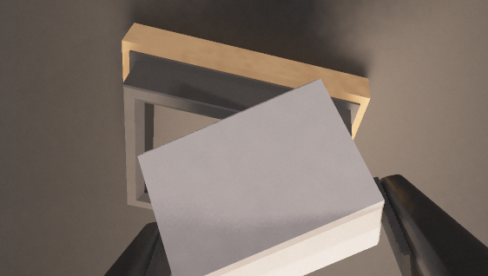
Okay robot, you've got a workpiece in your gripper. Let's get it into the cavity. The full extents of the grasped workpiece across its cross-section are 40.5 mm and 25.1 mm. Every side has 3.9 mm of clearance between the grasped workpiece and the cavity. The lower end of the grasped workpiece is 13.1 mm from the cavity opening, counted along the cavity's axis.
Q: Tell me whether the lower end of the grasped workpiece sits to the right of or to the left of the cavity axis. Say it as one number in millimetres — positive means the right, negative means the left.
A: 1.6
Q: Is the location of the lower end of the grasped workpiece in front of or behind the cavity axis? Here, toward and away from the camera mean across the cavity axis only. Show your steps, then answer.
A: Leading end at [241, 144], cavity at [228, 174]
Gap along the axis ≈ 13.1 mm
Pushed straight in, it lands at [249, 111]
Its miss has a component of 65.4 px toward the viewer
Scale that way ≈ 2.96 px/mm
Offset = 65.4 / 2.96 = 22.1 mm
Final answer: In front
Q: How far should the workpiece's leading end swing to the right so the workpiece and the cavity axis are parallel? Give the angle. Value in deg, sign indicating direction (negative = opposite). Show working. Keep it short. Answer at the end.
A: Leading end at [241, 144]
30 mm back along its center line: [289, 261]
If it were straight, that would be at [219, 243]
The difference has a component of 75.8 px to the right
At about 5.13 px/mm, that's 75.8 / 5.13 = 14.8 mm
Its back end leans asin(14.8 / 30) = 30° that way, so its leading end points to the left
Final answer: 30
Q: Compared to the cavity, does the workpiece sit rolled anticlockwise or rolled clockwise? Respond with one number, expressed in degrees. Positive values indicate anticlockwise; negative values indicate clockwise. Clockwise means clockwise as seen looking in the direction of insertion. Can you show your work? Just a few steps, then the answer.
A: Across its leading end, its midline runs from [164, 176] to [319, 110]
Matched to the cavity, that would run from [157, 157] to [315, 131]
So it's rolled about 25° anticlockwise
Final answer: 25
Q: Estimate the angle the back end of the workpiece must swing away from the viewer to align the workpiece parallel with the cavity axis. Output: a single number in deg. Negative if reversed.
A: -14
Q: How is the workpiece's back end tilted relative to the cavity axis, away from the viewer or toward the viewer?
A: Away
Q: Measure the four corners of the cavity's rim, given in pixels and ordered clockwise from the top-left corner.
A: [142, 106], [327, 148], [297, 229], [142, 197]
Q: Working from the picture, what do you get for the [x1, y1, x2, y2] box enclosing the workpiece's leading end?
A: [142, 79, 323, 196]
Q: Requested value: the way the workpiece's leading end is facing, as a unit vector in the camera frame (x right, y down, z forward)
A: [-0.35, -0.85, 0.39]
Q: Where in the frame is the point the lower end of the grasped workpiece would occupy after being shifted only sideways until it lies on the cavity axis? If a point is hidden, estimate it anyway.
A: [220, 207]
